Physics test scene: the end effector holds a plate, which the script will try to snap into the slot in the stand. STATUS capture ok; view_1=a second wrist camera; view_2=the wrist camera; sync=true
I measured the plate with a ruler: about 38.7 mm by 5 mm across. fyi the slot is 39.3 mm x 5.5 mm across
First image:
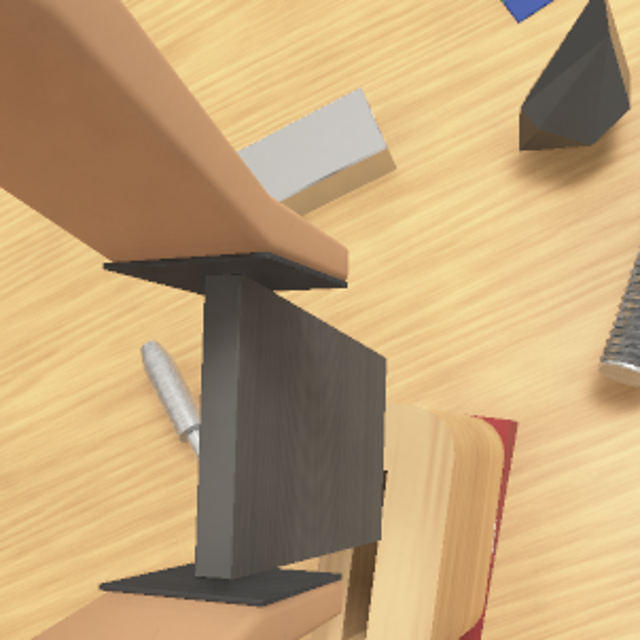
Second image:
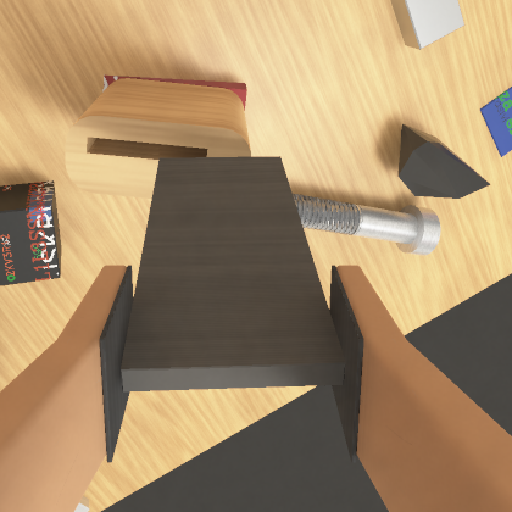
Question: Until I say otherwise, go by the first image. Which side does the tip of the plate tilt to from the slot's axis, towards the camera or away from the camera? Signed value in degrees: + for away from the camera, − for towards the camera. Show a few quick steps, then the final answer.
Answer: Tip at (372, 448)
50 mm back along its center line: (309, 439)
If it were straight, that would be at (287, 446)
The difference has a component of 21.8 px towards the camera
At about 5.61 px/mm, that's 21.8 / 5.61 = 3.9 mm
Its back end leans asin(3.9 / 50) = 4° that way, so its tip points away from the camera
=> +4
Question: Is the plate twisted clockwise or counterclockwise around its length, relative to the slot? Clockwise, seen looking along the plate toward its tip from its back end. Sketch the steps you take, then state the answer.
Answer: Across its tip, its midline runs from (370, 539) to (375, 358)
Matched to the slot, that would run from (360, 538) to (385, 358)
So it's rolled about 6° counterclockwise
=> counterclockwise
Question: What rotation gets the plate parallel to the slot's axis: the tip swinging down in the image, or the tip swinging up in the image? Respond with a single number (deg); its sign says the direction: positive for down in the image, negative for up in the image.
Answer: -1
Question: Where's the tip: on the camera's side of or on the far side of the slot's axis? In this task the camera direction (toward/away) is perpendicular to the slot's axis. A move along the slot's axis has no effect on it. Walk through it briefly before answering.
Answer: The first image: tip at (372, 448), slot at (364, 557)
The second image: tip at (220, 164), slot at (147, 150)
Let g be the gap along the axis, d the offset away from the first image's camera, and s the offset downward in the first image
s ≈ -23.0 mm
In the first image it looks -8.9 mm out along the axis: 0.31 g + 0.94 d + 0.16 s = -8.9
In the second image it looks -4.4 mm out along the axis: 0.33 g - 0.79 d + 0.52 s = -4.4
Solving: g = 5.4 mm, d = -7.3 mm
=> camera's side
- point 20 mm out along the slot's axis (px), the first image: (334, 566)
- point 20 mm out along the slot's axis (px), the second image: (138, 171)
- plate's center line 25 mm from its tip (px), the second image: (222, 199)
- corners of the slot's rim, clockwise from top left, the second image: (87, 136), (207, 148), (206, 164), (86, 152)
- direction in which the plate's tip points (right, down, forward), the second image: [-0.04, -0.37, 0.93]
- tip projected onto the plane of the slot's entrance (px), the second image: (220, 158)
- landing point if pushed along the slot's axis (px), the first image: (379, 448)
